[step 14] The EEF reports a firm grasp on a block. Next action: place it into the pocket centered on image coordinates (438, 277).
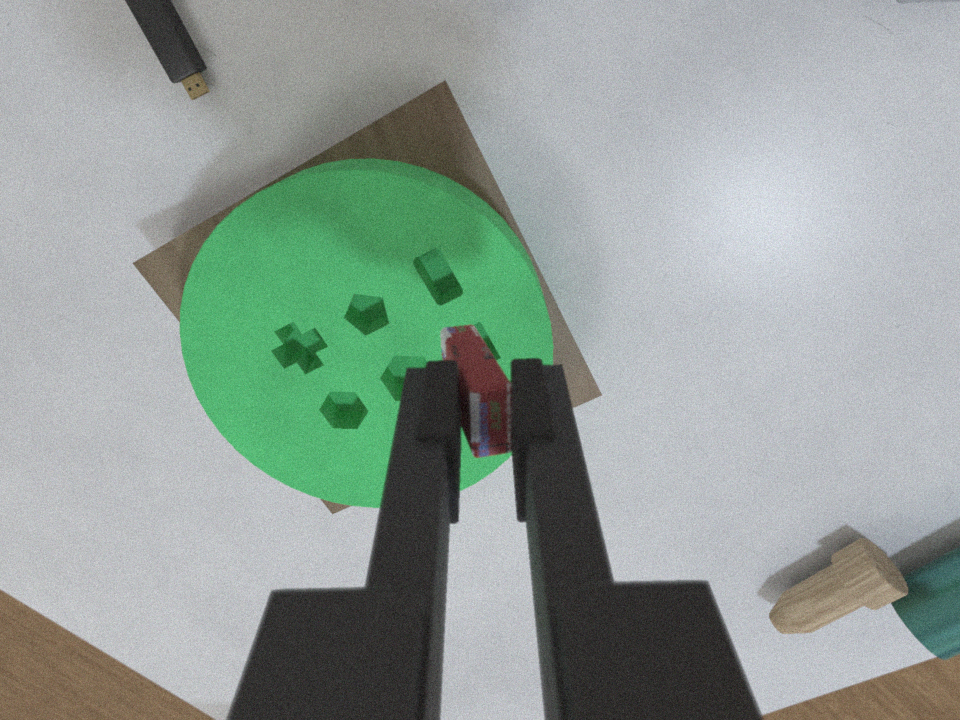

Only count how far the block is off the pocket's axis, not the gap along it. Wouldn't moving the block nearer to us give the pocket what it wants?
Yes

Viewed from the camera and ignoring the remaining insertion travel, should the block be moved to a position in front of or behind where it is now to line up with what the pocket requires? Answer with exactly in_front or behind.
in_front

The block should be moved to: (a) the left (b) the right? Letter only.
a

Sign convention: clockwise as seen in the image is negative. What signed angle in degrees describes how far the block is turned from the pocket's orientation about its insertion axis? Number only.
-26

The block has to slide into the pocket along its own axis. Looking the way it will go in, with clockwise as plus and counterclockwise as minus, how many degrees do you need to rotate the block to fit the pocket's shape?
-26°

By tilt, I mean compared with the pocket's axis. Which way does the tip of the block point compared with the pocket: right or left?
Left

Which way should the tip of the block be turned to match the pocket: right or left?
Right

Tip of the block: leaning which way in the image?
Left

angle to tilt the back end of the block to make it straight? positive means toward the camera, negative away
-3°

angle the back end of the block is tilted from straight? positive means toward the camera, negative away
+3°
